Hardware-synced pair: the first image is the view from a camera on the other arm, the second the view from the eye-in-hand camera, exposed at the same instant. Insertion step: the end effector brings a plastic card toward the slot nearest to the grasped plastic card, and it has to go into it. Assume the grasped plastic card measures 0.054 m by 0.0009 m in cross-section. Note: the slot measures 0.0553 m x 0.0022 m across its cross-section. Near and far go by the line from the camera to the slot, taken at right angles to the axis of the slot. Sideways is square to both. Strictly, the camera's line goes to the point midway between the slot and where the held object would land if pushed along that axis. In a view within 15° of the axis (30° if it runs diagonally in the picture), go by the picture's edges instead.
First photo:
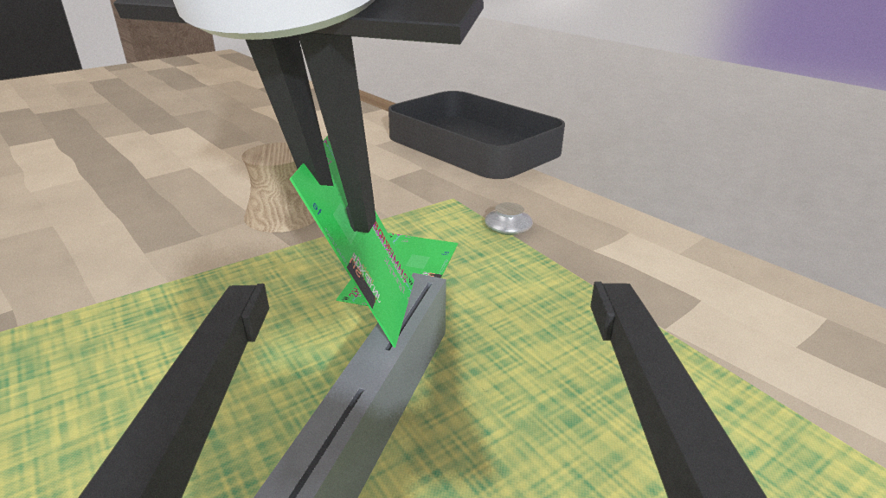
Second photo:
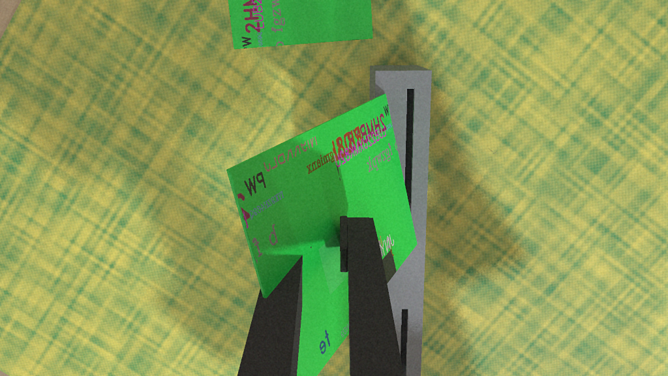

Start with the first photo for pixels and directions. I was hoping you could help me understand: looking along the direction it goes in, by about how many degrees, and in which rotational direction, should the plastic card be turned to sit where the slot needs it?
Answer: 13° clockwise

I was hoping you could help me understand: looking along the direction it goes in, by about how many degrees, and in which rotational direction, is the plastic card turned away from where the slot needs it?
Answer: 13° counterclockwise

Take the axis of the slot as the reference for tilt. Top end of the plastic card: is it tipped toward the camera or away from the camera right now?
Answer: away

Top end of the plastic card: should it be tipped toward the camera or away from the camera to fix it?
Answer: toward

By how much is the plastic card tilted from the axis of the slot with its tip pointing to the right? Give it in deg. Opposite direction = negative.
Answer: 25

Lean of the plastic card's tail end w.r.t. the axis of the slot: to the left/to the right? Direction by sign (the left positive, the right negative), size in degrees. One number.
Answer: 25

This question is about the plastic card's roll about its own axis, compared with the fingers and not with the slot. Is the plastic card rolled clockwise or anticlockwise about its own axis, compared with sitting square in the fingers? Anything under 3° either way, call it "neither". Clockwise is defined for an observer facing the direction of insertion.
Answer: anticlockwise
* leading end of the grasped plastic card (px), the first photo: (405, 311)
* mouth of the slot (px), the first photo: (410, 313)
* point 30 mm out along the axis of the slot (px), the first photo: (409, 260)
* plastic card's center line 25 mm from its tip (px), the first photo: (380, 269)
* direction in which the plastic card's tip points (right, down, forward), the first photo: [0.43, 0.81, 0.41]
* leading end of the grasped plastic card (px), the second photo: (401, 171)
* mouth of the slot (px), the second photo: (408, 170)
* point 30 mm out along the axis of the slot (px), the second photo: (420, 194)
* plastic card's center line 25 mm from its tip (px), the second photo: (373, 195)
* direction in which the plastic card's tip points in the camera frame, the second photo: [0.44, -0.31, 0.84]
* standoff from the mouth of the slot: 0.7 mm
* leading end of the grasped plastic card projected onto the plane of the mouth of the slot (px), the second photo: (400, 170)
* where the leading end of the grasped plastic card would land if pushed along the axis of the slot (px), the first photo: (405, 312)
